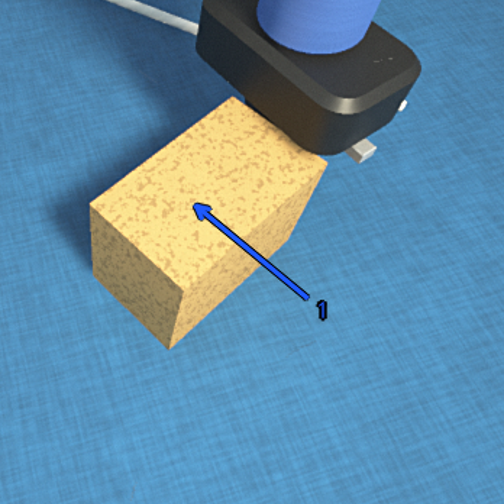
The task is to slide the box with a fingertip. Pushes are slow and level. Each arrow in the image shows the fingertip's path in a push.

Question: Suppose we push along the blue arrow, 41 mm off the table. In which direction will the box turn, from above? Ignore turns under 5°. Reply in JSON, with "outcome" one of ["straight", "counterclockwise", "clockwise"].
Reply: {"outcome": "straight"}

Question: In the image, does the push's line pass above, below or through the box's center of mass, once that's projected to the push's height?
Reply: Through it

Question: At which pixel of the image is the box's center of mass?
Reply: (200, 224)

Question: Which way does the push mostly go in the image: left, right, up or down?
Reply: left

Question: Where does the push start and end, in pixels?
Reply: From (306, 297) to (196, 206)
